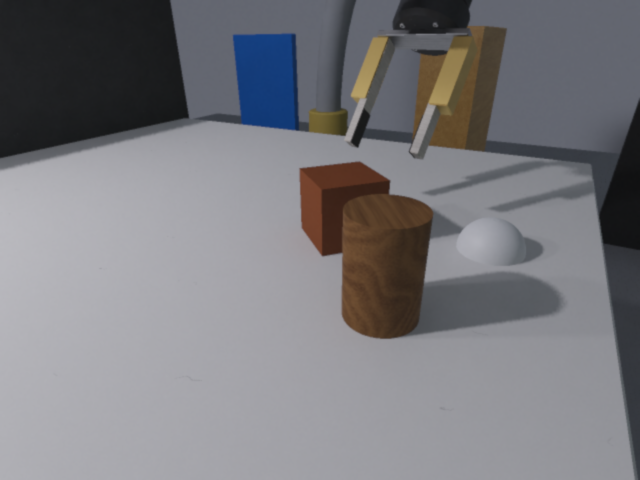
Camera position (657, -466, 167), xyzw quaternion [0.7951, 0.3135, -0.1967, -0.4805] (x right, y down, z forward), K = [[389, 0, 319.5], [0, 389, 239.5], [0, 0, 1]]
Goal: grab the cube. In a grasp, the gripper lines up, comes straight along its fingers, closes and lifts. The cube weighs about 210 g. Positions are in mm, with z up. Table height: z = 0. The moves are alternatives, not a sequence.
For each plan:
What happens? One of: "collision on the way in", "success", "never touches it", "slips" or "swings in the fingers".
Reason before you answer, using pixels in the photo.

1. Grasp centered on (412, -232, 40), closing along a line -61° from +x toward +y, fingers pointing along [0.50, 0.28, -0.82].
Open fingertips: (293, 207) and (313, 183)
Their height above the table: 40 mm
Way in: clear.
The fingers overlap it by 21 mm from their tips.
They meet a corner or a slope.
That's too steep for friction to hold.
Answer: slips

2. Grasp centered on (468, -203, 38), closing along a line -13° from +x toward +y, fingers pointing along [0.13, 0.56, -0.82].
Open fingertips: (349, 191) and (396, 213)
Their height above the table: 38 mm
Way in: a finger hits the cube at (326, 172).
Answer: collision on the way in
